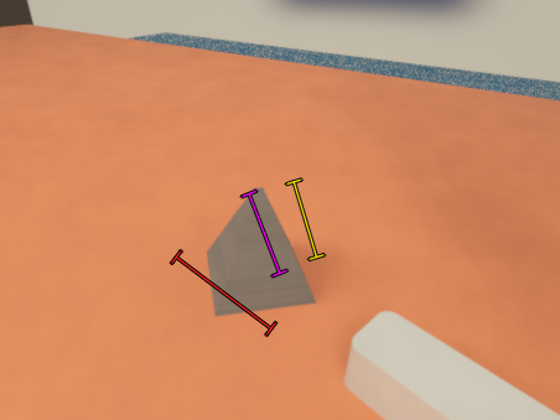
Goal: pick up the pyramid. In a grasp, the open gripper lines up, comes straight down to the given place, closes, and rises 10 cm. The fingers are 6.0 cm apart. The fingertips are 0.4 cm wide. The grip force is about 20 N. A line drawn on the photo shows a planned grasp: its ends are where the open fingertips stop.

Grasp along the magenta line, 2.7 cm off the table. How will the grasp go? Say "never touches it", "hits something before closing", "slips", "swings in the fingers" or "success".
success
